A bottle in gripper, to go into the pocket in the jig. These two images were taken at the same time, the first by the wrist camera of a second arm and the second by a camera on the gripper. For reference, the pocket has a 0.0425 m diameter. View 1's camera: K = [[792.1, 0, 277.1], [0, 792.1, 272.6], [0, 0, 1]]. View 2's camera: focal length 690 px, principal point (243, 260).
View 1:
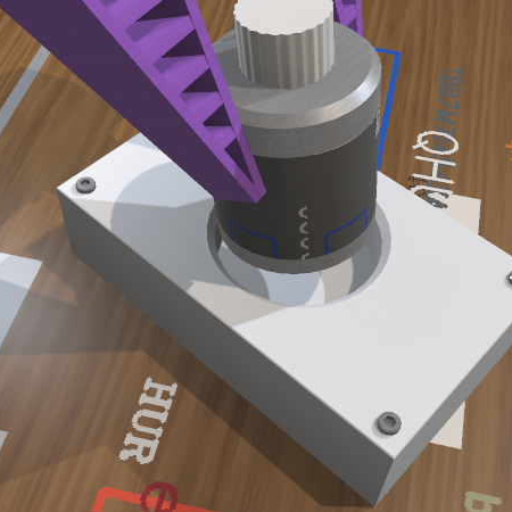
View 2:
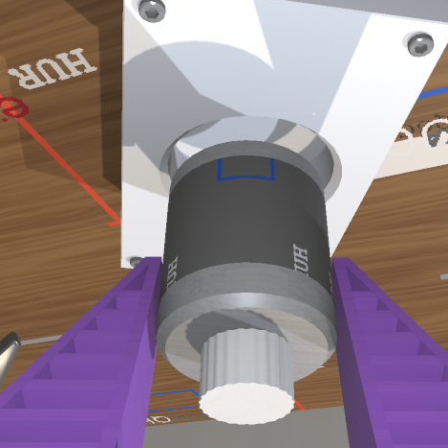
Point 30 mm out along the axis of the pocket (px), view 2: (250, 281)

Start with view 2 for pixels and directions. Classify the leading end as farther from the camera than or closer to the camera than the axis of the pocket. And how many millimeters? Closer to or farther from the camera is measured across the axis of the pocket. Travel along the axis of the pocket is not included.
1 mm closer

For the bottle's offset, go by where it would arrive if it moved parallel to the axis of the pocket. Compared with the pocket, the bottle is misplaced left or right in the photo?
Left

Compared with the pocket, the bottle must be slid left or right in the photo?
Right
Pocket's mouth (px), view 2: (250, 177)
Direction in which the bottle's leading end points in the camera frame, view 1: [0.06, 0.66, 0.75]
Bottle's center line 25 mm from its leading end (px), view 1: (291, 141)
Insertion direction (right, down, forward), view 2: [0.01, -0.87, 0.49]
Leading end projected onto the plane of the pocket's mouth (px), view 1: (295, 233)
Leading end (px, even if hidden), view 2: (246, 191)

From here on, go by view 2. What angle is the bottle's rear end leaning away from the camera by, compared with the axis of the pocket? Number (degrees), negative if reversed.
-8

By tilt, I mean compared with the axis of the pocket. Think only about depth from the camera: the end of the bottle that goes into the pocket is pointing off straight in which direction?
Away from the camera
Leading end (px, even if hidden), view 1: (296, 220)
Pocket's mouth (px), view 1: (299, 231)
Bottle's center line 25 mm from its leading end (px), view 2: (246, 272)
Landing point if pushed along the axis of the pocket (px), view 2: (246, 176)
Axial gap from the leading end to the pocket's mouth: 5 mm
